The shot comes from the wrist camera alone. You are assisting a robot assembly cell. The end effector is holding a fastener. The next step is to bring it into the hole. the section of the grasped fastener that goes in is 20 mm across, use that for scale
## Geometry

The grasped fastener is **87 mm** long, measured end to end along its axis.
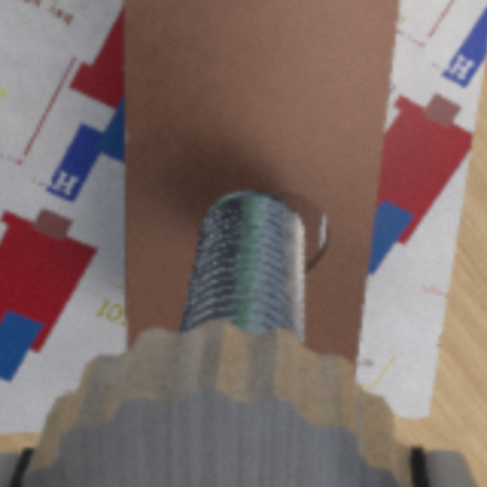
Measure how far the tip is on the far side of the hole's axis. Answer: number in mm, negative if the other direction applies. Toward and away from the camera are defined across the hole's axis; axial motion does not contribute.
-6.3

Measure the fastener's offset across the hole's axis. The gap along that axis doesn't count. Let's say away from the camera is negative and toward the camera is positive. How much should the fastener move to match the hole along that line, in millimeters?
-6.3 mm

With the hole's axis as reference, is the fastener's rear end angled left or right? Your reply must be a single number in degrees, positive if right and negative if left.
-8

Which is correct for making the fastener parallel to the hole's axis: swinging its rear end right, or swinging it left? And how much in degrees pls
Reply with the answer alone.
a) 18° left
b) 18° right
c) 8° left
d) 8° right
d

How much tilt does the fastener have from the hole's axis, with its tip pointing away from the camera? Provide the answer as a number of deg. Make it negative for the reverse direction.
5

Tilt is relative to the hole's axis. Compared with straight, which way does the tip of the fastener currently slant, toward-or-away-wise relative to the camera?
Away from the camera

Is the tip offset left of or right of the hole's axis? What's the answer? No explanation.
Left

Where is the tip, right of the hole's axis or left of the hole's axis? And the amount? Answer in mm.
Left, 4.3 mm
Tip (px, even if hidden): (252, 235)
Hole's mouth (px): (276, 238)
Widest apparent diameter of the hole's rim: 105 px
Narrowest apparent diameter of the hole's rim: 91 px
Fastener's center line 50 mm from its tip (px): (235, 383)
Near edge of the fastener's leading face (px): (242, 191)
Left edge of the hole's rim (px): (225, 251)
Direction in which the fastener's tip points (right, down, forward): [-0.01, -0.45, 0.90]
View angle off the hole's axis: 30°
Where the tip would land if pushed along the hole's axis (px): (248, 216)
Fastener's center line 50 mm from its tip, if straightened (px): (288, 397)
